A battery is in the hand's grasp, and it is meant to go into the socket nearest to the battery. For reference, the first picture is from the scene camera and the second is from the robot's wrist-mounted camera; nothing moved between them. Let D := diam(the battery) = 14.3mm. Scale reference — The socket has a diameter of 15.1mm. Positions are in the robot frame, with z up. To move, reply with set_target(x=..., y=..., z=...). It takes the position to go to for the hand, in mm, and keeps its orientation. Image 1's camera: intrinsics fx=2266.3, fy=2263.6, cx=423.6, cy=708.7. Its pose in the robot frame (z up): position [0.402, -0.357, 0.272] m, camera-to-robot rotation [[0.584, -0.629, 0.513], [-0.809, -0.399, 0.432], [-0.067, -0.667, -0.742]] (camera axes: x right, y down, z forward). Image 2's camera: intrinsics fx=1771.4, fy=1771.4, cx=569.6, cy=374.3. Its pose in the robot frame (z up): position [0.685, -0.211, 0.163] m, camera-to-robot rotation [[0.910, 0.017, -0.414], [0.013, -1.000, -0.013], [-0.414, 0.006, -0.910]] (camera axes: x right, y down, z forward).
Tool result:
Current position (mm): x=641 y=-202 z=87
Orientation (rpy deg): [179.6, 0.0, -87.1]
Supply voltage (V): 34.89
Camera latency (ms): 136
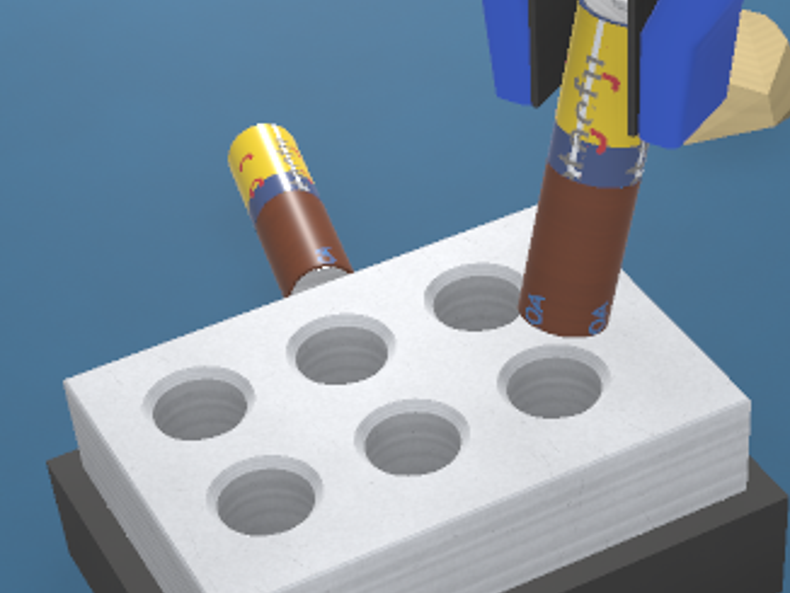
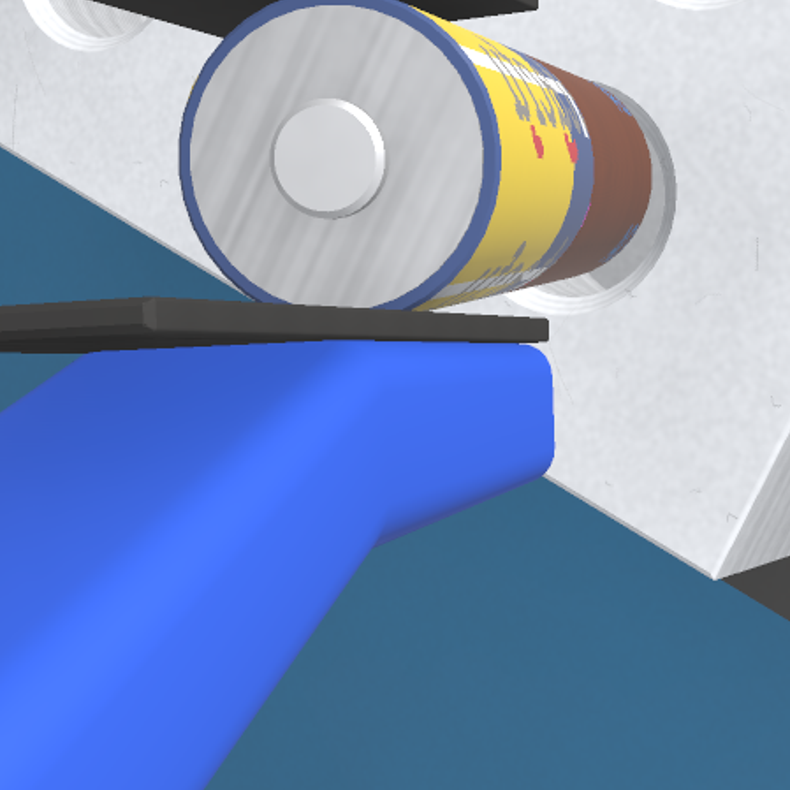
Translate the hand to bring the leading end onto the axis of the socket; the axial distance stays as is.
set_target(x=637, y=-202, z=87)
